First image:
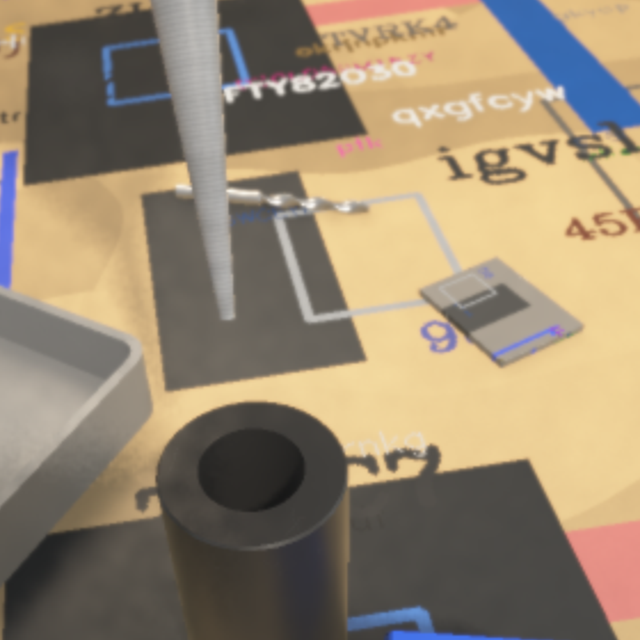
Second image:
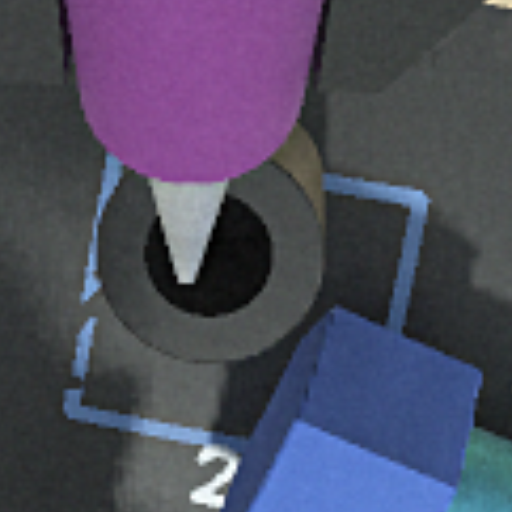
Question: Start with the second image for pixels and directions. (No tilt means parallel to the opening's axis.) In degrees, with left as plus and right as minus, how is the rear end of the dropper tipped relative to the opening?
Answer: -5°

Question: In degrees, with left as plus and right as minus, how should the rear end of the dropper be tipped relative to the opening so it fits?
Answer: +5°

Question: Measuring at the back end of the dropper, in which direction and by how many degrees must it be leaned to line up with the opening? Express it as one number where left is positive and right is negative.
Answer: +5°

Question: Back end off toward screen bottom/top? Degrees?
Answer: Toward screen top, 29°

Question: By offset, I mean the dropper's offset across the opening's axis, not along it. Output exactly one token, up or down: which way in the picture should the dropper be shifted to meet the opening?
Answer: down

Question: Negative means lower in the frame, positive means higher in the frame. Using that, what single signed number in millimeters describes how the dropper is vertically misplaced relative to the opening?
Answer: +3 mm
